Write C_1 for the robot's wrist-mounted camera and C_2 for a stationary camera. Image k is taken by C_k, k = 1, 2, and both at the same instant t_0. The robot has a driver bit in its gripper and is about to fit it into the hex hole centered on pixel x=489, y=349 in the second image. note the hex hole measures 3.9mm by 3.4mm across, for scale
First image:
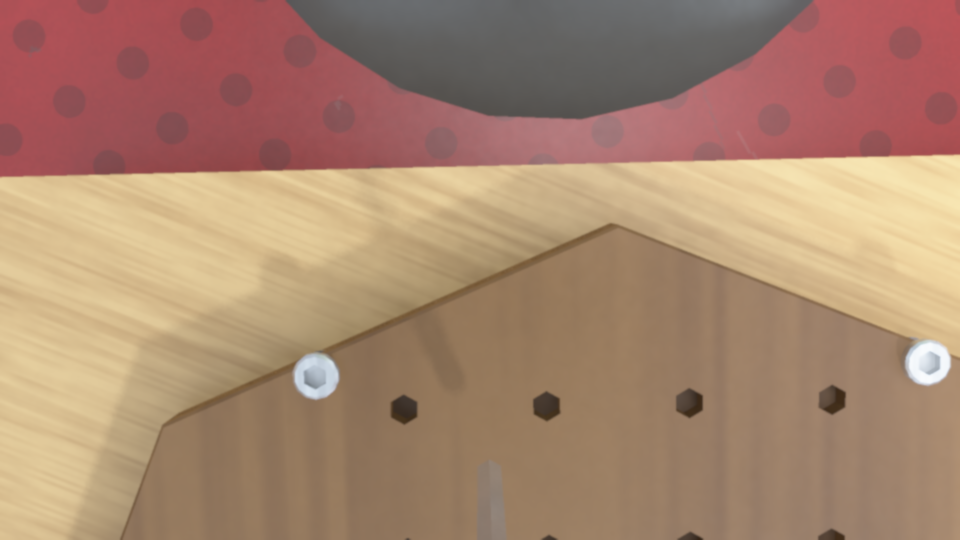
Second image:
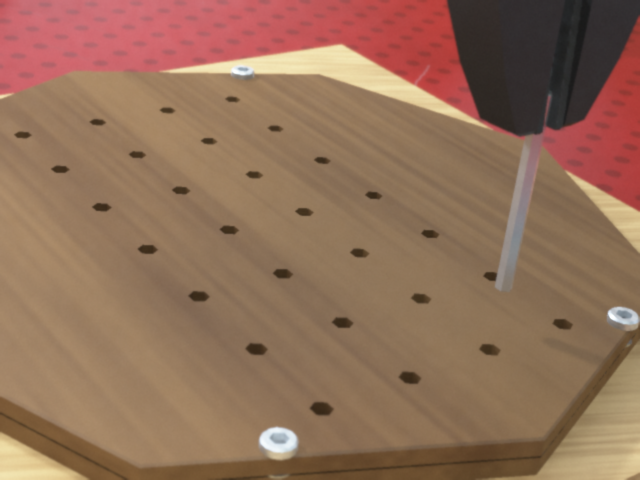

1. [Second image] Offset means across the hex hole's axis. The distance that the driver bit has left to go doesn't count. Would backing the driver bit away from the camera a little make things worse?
Yes

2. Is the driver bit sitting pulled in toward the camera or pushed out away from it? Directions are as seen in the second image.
Pushed out away from the camera, 10 mm.

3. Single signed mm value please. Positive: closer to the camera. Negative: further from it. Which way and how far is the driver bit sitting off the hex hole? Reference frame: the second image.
-10
